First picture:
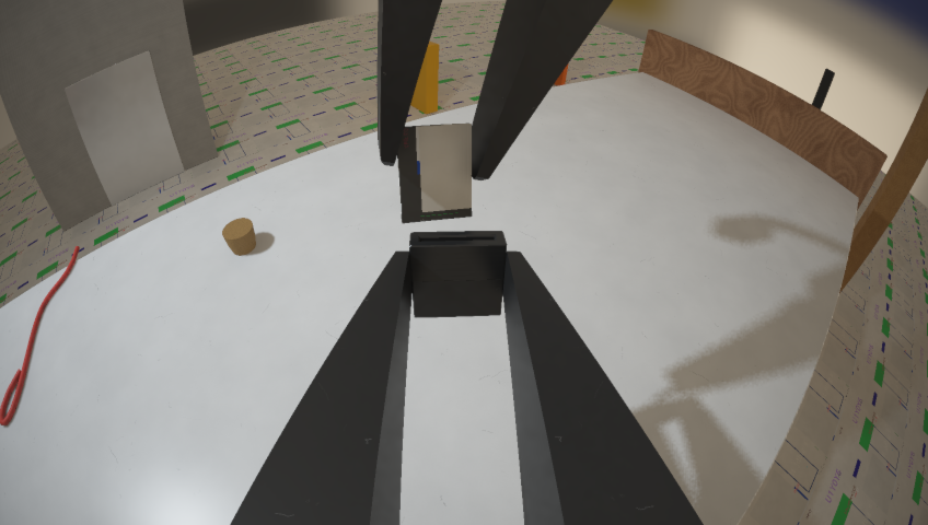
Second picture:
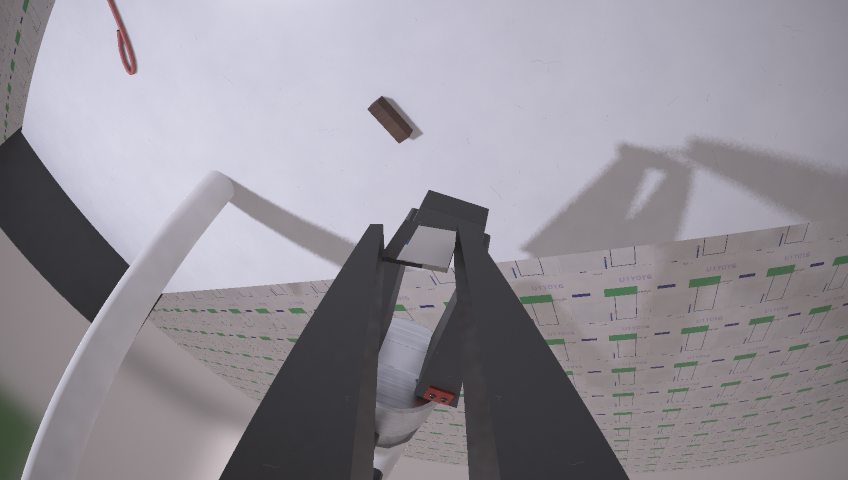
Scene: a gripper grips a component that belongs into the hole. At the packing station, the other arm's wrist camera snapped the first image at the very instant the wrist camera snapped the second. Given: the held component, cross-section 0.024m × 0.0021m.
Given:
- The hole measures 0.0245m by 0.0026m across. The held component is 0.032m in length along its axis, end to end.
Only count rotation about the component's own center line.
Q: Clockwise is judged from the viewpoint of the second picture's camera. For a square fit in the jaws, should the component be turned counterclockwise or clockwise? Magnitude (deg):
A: 3 deg counterclockwise
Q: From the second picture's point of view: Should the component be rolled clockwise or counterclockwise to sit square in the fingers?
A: Counterclockwise
